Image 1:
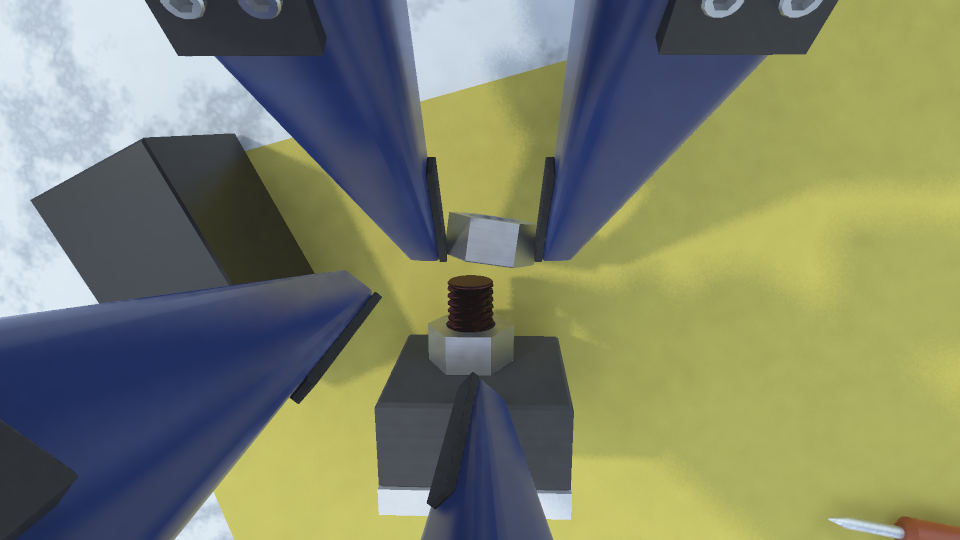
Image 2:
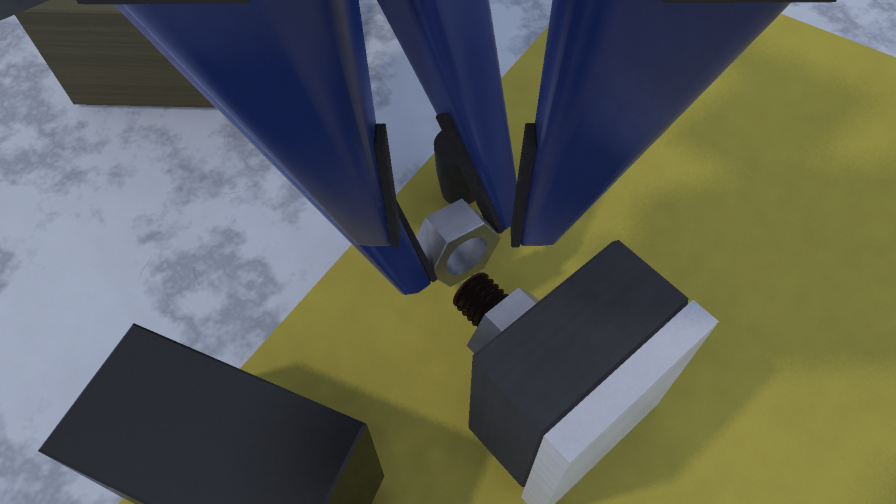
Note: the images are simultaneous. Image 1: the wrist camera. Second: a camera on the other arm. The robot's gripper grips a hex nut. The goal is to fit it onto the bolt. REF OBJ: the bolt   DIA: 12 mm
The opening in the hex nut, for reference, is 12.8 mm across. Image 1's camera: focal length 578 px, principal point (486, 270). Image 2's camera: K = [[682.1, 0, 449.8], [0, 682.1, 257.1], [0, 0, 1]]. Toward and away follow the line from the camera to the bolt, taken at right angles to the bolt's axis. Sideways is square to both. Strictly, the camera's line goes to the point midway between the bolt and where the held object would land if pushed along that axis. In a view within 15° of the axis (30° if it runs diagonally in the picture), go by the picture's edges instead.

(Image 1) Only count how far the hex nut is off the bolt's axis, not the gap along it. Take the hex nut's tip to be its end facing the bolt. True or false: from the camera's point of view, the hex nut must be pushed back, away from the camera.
True
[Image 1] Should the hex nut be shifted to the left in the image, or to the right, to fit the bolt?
It should be shifted to the left.
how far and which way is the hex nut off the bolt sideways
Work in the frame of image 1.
4.6 mm right
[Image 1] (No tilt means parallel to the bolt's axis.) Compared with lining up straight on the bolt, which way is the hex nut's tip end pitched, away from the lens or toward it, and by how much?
Toward the lens, 6°
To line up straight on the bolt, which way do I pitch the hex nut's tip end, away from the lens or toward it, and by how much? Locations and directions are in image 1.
Away from the lens, 6°
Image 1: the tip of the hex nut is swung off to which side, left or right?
left
